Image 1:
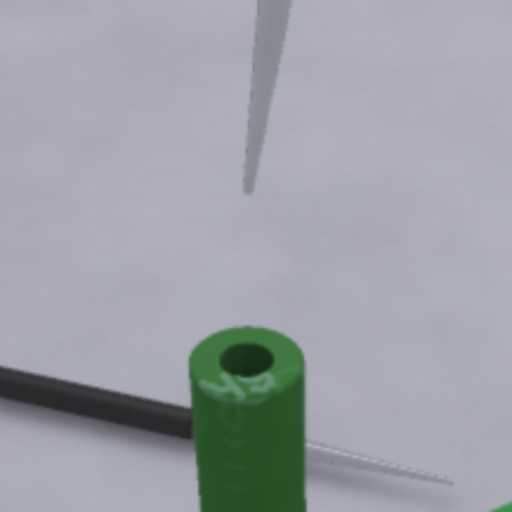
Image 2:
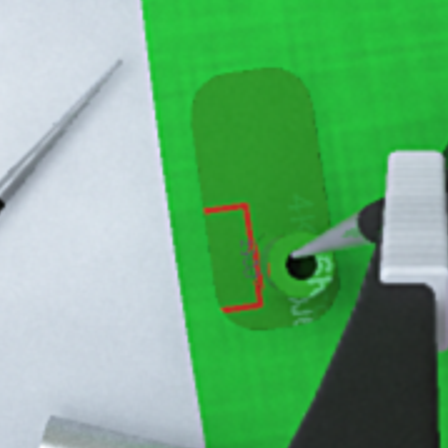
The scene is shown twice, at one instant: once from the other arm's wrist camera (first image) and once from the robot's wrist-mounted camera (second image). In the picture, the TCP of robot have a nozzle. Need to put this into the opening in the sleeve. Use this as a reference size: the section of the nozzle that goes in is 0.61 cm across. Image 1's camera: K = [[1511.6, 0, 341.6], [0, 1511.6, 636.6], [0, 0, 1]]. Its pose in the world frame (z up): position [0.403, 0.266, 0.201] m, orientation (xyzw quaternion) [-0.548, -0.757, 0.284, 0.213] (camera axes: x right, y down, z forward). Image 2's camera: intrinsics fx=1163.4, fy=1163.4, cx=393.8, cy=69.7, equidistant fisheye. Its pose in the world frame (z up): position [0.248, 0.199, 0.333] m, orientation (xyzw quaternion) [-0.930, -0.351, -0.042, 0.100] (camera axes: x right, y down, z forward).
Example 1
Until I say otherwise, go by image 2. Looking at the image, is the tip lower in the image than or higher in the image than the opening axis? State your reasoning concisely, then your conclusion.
Tip at (294, 255), opening at (301, 264)
Gap along the axis ≈ 21.6 mm
Pushed straight in, it lands at (288, 255)
Its miss has a component of 9.5 px toward the top of the picture
Scale that way ≈ 4.66 px/mm
Offset = 9.5 / 4.66 = 2.0 mm
Answer: Higher

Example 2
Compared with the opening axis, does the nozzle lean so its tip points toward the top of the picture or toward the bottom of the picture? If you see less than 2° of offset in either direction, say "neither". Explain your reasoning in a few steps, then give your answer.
Tip at (294, 255)
50 mm back along its center line: (370, 225)
If it were straight, that would be at (315, 255)
The difference has a component of 30.1 px toward the top of the picture
At about 6.49 px/mm, that's 30.1 / 6.49 = 4.6 mm
Its back end leans asin(4.6 / 50) = 5° that way, so its tip points toward the bottom of the picture
Answer: Down

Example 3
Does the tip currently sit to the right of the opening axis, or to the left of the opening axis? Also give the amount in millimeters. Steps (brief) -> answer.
Tip at (294, 255), opening at (301, 264)
Gap along the axis ≈ 21.6 mm
Pushed straight in, it lands at (288, 255)
Its miss has a component of 13.5 px to the left
Scale that way ≈ 4.67 px/mm
Offset = 13.5 / 4.67 = 2.9 mm
Answer: 2.9 mm left

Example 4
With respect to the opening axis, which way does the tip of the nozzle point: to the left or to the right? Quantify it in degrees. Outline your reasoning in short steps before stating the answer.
Tip at (294, 255)
50 mm back along its center line: (370, 225)
If it were straight, that would be at (315, 255)
The difference has a component of 56.0 px to the right
At about 6.48 px/mm, that's 56.0 / 6.48 = 8.6 mm
Its back end leans asin(8.6 / 50) = 10° that way, so its tip points to the left
Answer: 10° left
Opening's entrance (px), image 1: (246, 359)
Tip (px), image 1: (247, 191)
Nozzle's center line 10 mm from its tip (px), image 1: (258, 118)
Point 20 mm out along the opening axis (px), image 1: (240, 219)
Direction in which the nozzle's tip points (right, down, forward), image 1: [-0.16, 0.56, 0.81]
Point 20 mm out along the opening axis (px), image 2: (308, 265)
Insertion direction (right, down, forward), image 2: [-0.15, 0.16, 0.98]
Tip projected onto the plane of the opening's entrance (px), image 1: (253, 342)
